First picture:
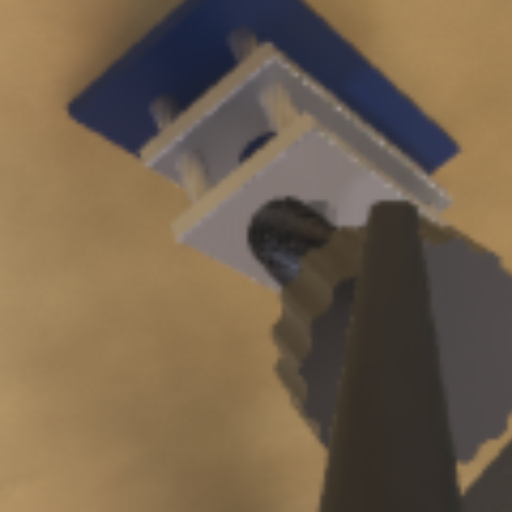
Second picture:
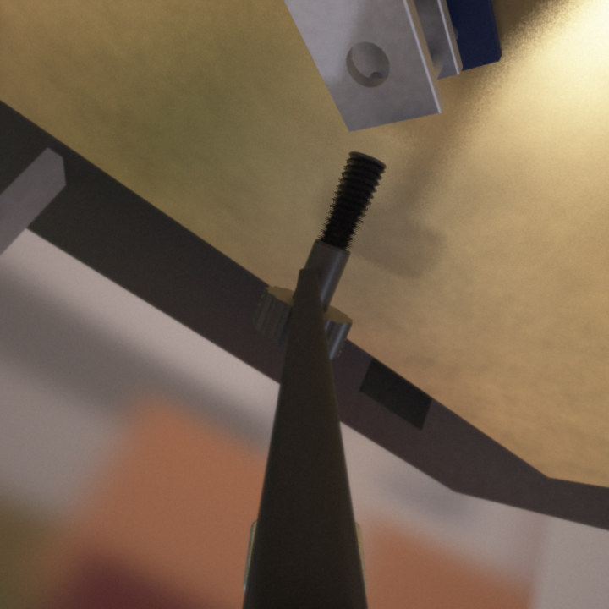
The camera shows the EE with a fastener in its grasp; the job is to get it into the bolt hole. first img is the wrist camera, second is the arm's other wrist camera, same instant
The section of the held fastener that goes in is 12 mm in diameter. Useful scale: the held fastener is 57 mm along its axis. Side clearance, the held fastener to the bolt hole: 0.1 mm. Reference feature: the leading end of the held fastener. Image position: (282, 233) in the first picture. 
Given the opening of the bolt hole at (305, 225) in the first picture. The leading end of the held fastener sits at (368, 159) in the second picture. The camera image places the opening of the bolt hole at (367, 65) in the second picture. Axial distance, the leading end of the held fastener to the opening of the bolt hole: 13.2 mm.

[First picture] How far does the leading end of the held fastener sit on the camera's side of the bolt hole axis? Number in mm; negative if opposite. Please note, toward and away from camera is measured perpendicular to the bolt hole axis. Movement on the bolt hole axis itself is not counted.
19.1
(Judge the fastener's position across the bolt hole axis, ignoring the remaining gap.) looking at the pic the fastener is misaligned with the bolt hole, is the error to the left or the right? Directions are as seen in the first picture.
to the left
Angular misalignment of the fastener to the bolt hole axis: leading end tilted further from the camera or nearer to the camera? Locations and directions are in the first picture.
Further
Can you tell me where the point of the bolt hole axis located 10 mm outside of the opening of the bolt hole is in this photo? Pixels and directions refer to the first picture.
(327, 267)
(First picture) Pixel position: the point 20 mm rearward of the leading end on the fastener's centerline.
(322, 269)
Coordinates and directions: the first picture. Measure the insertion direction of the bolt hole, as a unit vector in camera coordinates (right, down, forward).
[-0.41, -0.76, 0.51]
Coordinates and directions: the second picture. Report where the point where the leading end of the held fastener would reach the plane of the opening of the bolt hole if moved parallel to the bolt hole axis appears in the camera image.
(384, 129)
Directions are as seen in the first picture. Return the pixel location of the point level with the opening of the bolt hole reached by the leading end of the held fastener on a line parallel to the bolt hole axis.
(253, 173)
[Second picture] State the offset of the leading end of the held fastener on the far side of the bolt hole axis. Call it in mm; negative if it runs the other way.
14.6
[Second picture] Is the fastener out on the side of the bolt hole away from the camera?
Yes
